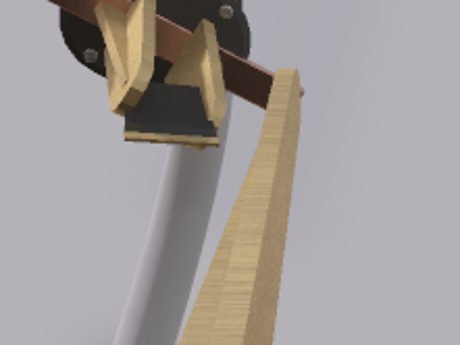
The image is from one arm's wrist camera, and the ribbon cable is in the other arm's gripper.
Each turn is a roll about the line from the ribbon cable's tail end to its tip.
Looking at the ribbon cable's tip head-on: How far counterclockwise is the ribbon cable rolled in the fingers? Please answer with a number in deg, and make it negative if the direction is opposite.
21.9
